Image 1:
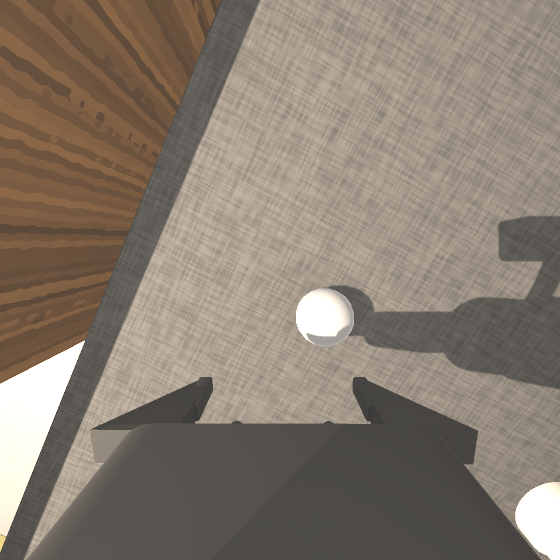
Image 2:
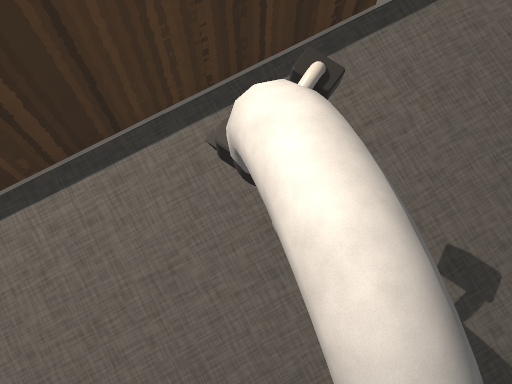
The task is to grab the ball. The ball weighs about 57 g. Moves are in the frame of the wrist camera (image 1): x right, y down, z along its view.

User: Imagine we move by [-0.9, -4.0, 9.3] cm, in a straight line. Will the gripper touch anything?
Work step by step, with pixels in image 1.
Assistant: Path of the gripper's tip: [282, 384] to [272, 301]
Height above the table: 13.4 cm to 3.5 cm
After 8.2 cm, a finger hits the ball at [326, 315].
Answer: Yes.
